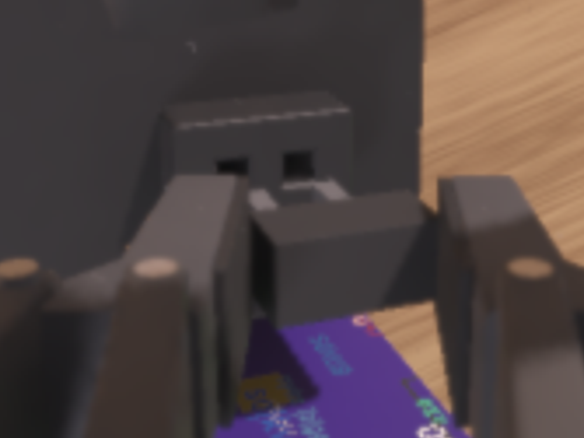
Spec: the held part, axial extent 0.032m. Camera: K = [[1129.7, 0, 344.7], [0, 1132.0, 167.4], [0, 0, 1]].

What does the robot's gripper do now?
It's lined up and straight, so slide it straight in.
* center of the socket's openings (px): x=267, y=172
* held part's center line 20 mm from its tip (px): x=331, y=241
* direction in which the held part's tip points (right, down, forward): [-0.36, -0.31, 0.88]
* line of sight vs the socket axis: 25°
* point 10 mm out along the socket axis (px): x=284, y=191
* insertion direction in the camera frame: [-0.34, -0.31, 0.89]
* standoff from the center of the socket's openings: 13 mm
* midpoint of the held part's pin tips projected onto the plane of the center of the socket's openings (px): x=265, y=171
